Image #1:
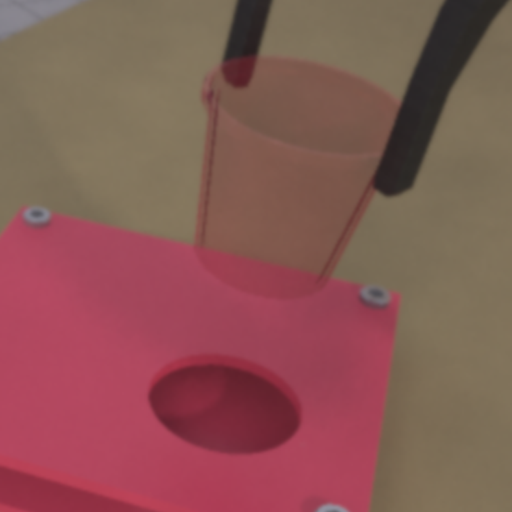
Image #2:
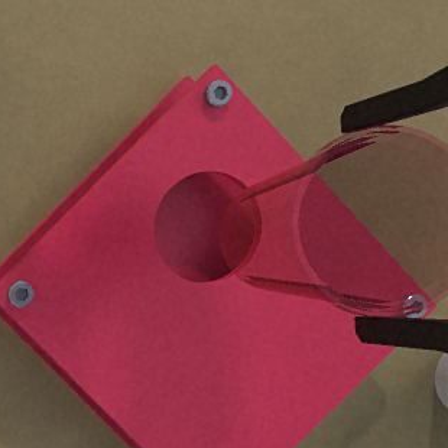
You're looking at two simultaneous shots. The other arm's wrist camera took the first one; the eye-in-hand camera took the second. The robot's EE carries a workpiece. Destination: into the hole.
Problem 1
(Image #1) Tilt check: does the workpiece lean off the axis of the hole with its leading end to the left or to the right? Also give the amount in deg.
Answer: 4 degrees left

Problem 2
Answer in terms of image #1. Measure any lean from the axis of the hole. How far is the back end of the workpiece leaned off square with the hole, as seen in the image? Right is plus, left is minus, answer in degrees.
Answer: 4°

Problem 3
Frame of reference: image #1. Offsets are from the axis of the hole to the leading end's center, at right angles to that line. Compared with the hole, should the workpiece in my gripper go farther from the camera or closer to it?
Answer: It should go closer to the camera.

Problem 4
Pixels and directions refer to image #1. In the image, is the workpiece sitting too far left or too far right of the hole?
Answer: Right

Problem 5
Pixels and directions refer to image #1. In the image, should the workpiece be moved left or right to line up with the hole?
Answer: Left

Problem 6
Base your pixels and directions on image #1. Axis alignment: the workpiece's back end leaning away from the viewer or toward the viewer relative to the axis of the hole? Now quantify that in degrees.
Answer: 1 degree toward
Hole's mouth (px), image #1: (224, 401)
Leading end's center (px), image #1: (261, 257)
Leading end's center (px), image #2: (274, 235)
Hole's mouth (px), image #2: (207, 227)
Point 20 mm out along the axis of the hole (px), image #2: (260, 224)
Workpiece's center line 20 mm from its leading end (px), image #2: (343, 227)
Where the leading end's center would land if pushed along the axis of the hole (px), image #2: (192, 237)
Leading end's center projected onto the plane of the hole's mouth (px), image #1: (234, 387)

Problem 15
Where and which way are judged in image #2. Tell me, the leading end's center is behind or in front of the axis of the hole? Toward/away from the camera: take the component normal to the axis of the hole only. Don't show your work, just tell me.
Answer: In front

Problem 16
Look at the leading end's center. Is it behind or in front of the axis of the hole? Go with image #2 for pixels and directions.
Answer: In front
